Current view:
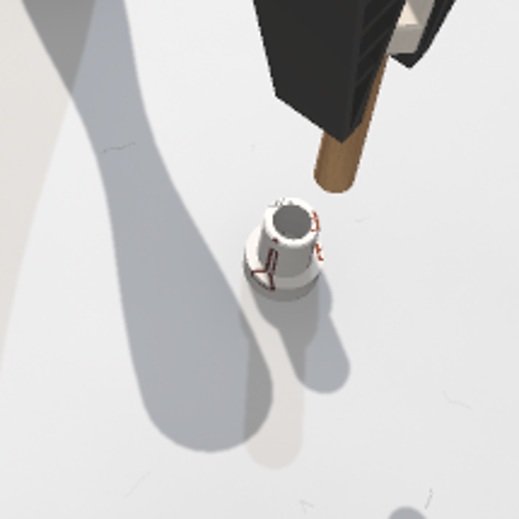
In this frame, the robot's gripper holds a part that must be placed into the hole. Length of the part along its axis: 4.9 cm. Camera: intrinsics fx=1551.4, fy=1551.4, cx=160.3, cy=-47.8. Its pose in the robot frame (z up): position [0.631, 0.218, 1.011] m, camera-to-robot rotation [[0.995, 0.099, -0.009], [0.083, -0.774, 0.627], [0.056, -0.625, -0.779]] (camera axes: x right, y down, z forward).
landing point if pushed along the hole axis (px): (317, 236)
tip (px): (334, 175)
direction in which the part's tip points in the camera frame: [-0.05, 0.63, 0.77]
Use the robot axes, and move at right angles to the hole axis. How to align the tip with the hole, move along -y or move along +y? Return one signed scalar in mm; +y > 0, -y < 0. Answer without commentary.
2
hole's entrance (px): (292, 221)
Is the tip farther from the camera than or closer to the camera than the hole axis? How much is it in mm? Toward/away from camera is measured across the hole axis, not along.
closer, 1 mm
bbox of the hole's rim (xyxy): [272, 204, 312, 239]
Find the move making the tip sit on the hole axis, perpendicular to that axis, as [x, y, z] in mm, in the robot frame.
[-4.3, 2.3, 0.0]
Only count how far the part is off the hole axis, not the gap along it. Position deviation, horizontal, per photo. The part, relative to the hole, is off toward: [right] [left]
Right
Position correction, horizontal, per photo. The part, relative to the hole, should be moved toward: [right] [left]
Left
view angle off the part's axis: 32 deg
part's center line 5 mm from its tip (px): (338, 158)
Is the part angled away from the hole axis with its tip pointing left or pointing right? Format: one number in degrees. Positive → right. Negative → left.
1
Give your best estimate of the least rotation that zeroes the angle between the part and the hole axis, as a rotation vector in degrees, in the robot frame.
[0, 1, 0]
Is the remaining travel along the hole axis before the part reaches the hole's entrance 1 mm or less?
no
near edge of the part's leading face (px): (329, 192)
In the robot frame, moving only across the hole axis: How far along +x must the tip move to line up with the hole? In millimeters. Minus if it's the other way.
-4
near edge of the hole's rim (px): (287, 238)
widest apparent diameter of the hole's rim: 40 px
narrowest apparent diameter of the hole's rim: 35 px
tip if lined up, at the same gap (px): (307, 160)
